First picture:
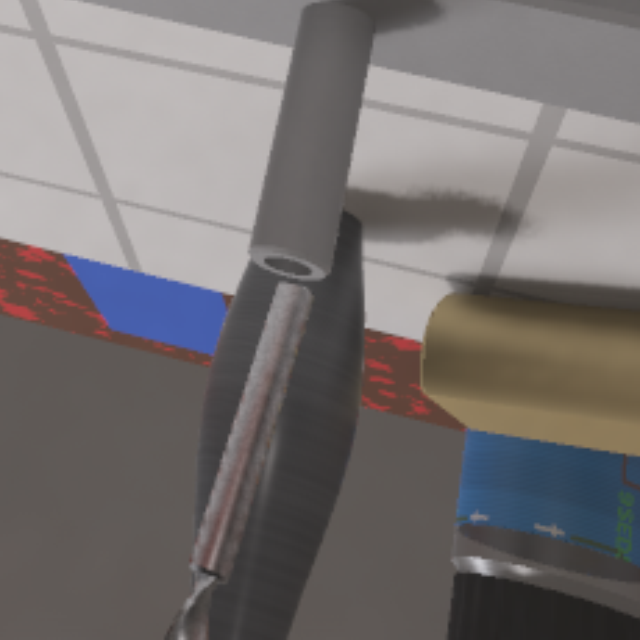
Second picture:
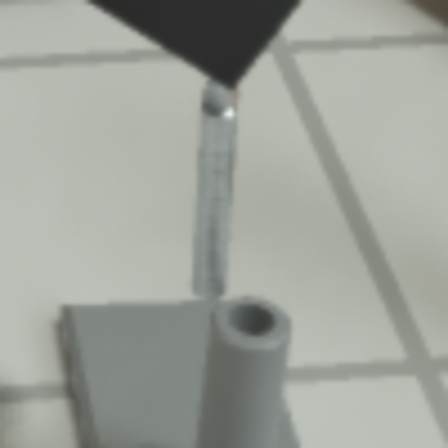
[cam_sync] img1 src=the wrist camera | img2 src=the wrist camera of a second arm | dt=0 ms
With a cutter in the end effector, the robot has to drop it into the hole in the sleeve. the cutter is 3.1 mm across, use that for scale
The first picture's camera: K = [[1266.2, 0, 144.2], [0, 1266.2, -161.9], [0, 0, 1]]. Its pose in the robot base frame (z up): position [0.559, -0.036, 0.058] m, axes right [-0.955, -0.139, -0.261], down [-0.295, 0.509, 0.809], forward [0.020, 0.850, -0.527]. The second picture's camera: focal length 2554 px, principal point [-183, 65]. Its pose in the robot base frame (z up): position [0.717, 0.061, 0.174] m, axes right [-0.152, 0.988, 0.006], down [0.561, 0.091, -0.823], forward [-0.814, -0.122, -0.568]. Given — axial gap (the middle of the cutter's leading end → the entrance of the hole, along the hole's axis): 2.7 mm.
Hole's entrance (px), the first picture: [288, 266]
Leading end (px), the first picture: [296, 288]
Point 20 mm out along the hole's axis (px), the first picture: [236, 518]
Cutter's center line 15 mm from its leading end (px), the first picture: [239, 474]
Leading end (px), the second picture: [208, 289]
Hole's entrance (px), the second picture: [251, 319]
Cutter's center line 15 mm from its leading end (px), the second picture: [215, 166]
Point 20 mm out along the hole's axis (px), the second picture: [276, 138]
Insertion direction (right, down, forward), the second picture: [-0.01, 0.82, 0.57]
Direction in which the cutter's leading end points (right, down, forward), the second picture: [0.06, 0.76, 0.65]
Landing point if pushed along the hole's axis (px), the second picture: [205, 312]
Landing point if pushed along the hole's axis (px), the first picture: [303, 256]

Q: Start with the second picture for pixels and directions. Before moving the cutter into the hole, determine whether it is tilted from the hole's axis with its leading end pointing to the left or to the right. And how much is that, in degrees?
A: 2° right

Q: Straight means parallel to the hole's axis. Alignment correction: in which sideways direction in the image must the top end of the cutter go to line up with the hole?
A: Right

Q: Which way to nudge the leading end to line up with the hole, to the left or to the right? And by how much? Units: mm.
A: 4.1 mm right

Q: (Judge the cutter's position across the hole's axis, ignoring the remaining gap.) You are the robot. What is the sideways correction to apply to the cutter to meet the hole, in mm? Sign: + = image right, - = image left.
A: +4.1 mm

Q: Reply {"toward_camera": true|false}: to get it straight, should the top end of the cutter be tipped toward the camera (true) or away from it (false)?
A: {"toward_camera": false}

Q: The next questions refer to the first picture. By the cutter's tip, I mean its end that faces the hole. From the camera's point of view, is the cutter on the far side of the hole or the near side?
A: The near side

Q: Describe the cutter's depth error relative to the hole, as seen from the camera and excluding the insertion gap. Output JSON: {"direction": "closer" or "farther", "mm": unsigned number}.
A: {"direction": "closer", "mm": 3.9}
